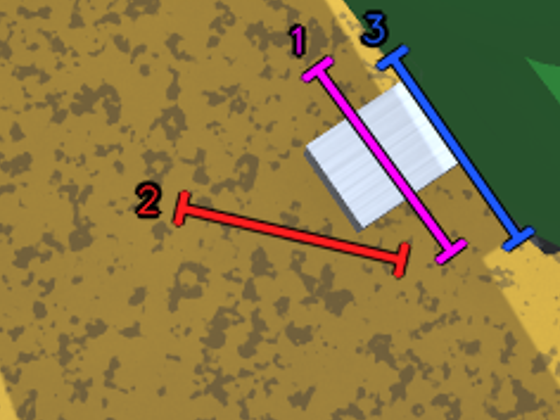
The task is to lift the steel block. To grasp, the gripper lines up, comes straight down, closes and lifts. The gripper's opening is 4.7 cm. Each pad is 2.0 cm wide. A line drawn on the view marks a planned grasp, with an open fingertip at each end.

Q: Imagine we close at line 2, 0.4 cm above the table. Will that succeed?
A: No
